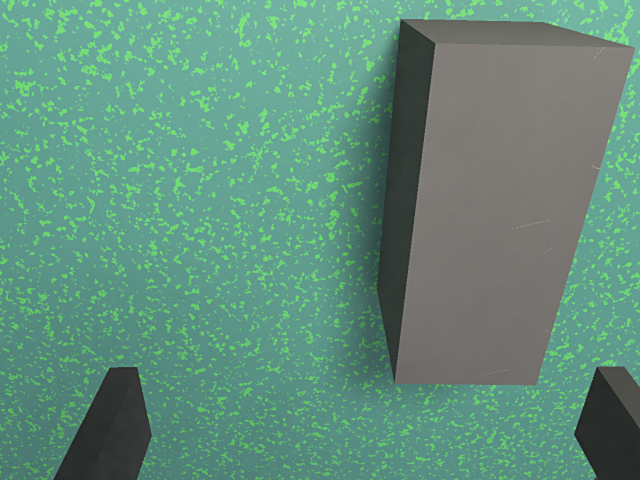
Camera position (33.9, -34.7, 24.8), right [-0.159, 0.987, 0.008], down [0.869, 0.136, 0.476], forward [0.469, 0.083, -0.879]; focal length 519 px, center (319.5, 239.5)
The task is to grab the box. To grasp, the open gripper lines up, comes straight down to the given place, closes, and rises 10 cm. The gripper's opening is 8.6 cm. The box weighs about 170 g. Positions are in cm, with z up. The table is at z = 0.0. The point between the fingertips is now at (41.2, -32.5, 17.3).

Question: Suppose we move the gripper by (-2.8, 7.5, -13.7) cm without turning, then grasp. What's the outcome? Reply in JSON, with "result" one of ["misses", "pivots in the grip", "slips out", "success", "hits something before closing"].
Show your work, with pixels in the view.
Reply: Open fingertips: (423, 124) and (629, 125)
Their height above the table: 3.6 cm
Way in: a finger hits the box at (436, 134).
Answer: {"result": "hits something before closing"}

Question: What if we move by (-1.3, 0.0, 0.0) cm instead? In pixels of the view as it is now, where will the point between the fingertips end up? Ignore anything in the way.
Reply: (379, 346)

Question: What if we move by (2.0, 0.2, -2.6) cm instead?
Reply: (349, 378)

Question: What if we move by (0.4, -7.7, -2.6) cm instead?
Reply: (25, 291)
